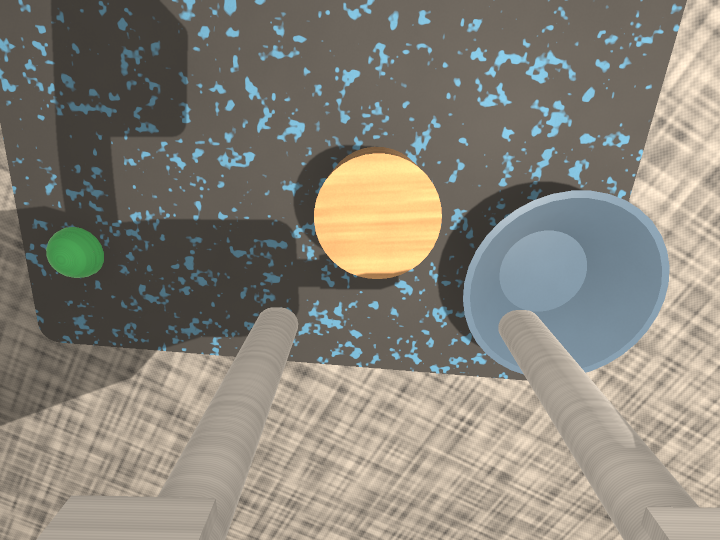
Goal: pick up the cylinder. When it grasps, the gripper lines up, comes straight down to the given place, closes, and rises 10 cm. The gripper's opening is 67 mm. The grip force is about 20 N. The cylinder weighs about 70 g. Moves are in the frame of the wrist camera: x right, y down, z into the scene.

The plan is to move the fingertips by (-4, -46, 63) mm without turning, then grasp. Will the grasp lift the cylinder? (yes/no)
yes
